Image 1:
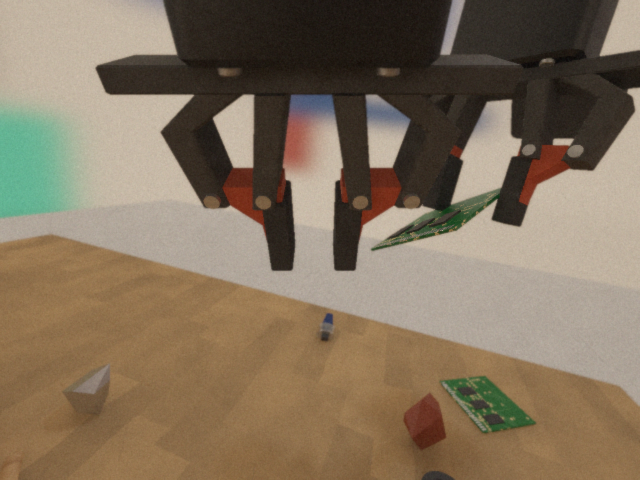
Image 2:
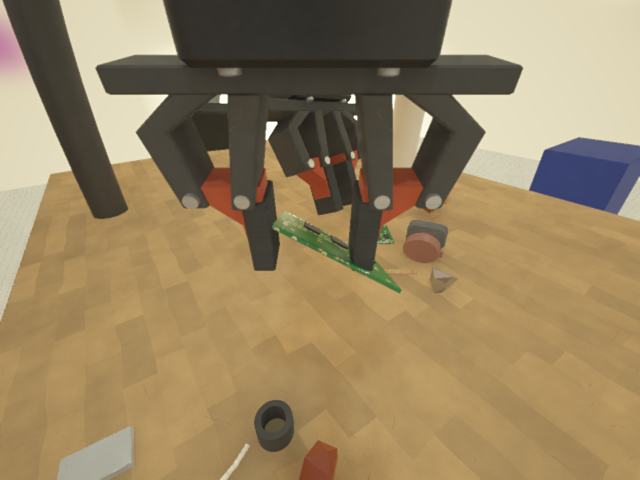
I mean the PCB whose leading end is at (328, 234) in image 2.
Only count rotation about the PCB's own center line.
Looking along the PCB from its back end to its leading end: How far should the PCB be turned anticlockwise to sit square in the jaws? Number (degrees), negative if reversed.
28
